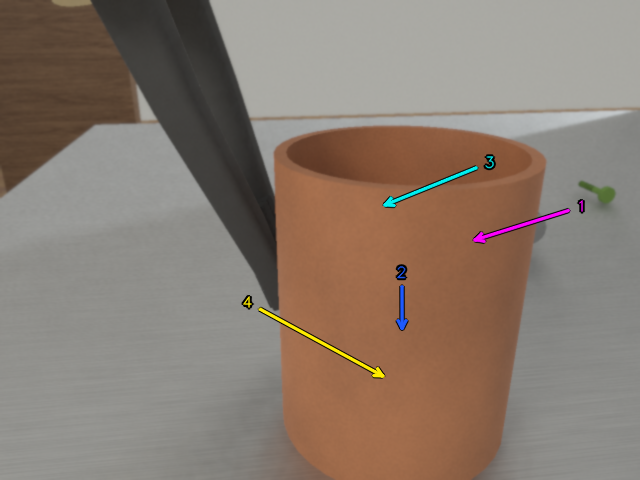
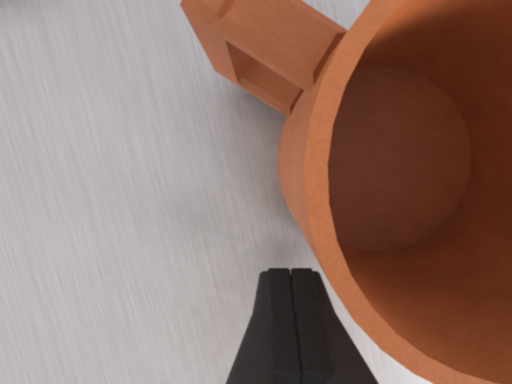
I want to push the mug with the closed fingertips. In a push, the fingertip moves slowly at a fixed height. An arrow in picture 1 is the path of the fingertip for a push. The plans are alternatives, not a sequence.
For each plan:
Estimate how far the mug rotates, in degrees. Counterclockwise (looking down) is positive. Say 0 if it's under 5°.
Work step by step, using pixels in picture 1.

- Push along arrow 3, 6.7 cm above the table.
Center of mass: (405, 301)
Path: (476, 167) to (385, 204)
Looking along the push, its line passes 1.7 cm right of the center of mass.
Pushing on the right turns it counterclockwise.
Answer: 15

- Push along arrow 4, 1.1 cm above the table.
Center of mass: (405, 301)
Path: (260, 309) to (382, 375)
Looking along the push, its line passes 0.6 cm right of the center of mass.
Pushing on the right turns it counterclockwise.
Answer: 17
